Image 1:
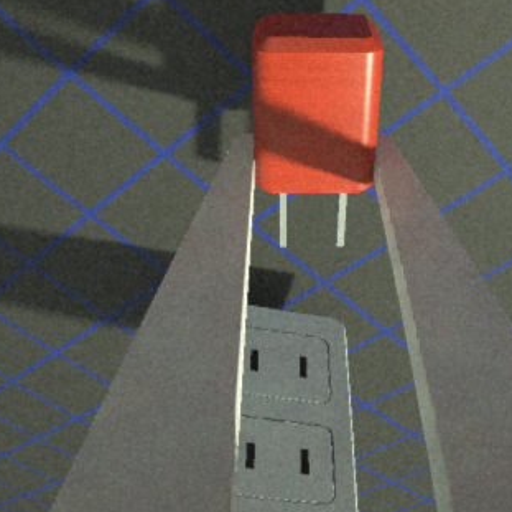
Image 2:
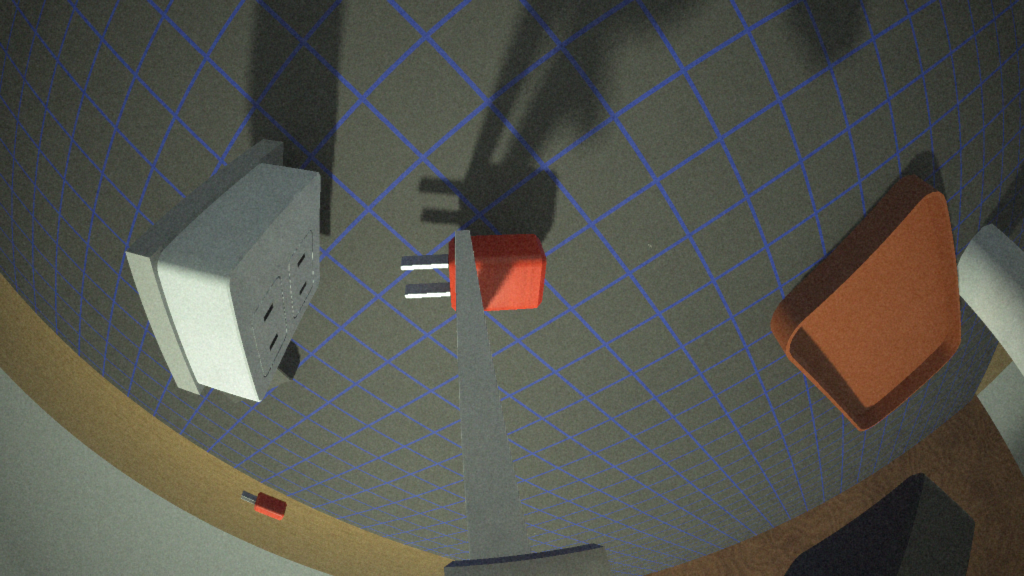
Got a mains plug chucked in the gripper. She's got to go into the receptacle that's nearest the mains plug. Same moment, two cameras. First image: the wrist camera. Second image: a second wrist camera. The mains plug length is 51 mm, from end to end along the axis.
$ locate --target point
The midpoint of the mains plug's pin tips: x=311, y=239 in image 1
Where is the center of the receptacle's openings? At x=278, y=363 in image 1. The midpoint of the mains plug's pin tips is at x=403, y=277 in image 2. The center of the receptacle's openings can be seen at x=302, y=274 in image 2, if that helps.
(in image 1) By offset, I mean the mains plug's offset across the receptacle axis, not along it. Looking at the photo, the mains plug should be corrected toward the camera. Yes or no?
Yes

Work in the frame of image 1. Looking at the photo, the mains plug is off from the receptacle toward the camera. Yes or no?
No

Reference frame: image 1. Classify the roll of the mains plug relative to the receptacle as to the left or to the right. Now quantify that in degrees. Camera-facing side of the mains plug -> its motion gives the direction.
0°

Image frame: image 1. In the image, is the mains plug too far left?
Yes

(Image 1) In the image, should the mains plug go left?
No

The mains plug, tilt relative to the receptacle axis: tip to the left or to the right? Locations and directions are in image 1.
right

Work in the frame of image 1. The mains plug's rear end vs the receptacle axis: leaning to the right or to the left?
left

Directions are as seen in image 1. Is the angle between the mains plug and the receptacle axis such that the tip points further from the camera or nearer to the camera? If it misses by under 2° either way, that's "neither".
nearer

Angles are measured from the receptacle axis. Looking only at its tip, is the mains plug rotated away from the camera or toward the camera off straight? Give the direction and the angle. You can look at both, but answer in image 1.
Toward the camera, 3°
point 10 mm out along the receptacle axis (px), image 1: x=288, y=340
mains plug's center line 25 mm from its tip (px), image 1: x=313, y=142
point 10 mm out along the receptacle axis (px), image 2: x=327, y=279
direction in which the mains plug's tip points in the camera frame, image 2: [-0.99, 0.05, -0.14]
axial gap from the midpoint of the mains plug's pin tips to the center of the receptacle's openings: 36.0 mm
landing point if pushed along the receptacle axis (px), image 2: x=311, y=258
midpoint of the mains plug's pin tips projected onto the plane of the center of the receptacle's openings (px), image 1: x=276, y=335

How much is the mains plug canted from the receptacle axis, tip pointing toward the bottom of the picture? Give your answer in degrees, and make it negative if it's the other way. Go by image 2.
14

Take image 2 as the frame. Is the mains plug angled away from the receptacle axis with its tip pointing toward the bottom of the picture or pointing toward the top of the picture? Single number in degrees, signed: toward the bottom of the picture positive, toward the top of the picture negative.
14
